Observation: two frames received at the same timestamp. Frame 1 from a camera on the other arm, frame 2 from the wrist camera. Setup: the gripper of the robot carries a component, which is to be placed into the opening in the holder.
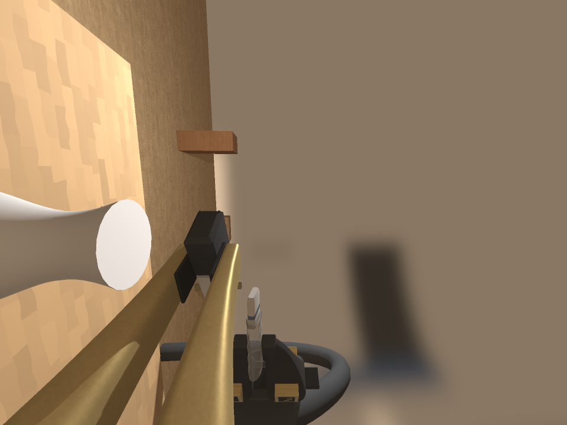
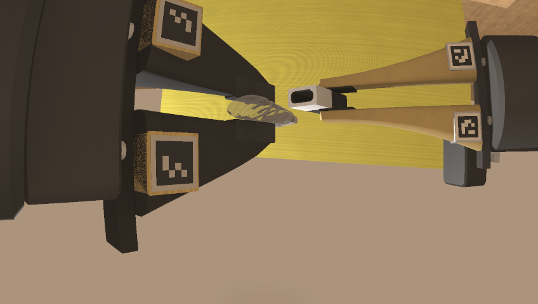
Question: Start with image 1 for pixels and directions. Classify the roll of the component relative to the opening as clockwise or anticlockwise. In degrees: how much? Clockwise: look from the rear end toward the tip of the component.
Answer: anticlockwise, 10°
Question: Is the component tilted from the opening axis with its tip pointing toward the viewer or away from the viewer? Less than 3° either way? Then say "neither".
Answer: away
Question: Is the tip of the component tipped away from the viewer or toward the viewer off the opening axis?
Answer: away
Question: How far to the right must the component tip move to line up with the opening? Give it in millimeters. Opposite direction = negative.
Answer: -16
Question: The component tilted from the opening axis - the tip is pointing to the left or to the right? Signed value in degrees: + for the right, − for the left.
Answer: +7
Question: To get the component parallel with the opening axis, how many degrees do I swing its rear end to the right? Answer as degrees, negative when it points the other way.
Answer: +7
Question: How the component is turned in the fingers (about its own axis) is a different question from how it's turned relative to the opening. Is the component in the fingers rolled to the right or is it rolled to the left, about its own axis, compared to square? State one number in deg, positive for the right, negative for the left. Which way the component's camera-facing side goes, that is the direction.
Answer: -10
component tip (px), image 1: (253, 292)
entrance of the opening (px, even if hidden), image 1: (220, 282)
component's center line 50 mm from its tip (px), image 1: (255, 358)
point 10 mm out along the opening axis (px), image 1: (223, 292)
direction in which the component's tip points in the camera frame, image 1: [0.01, -0.96, -0.28]
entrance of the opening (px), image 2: (301, 96)
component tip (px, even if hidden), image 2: (287, 122)
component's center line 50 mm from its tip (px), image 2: (254, 109)
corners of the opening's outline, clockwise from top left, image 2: (291, 93), (312, 89), (312, 99), (291, 102)
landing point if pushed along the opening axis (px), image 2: (300, 124)
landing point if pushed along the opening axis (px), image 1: (251, 279)
